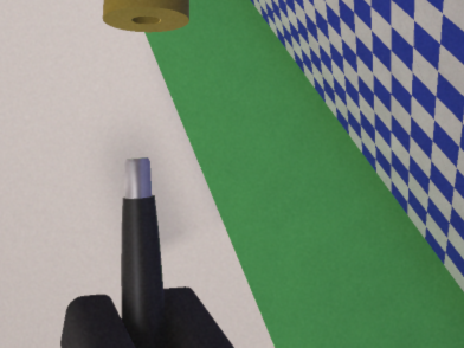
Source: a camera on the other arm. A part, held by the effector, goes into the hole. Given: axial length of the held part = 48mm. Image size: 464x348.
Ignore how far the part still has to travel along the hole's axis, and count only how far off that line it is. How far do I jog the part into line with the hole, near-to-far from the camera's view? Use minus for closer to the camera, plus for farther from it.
-4.4 mm

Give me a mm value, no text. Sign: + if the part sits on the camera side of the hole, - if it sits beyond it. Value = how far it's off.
-4.4

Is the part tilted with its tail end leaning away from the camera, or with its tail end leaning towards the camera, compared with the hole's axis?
Away

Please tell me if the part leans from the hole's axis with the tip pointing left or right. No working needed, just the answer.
Left

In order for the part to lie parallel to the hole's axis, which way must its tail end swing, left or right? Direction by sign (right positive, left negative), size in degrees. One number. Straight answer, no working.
-4

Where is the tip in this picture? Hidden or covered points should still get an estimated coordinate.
(137, 158)

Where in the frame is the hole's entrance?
(146, 20)

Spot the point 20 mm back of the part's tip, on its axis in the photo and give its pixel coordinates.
(142, 302)

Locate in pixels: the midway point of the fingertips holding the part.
(126, 310)

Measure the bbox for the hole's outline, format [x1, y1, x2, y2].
[132, 16, 160, 24]

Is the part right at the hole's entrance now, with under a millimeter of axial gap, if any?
No

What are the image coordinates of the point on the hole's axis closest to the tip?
(142, 156)

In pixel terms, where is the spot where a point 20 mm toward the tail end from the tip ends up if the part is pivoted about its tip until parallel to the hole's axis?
(133, 305)

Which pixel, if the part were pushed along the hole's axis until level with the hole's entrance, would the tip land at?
(140, 28)

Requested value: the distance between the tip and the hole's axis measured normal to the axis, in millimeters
4.5 mm
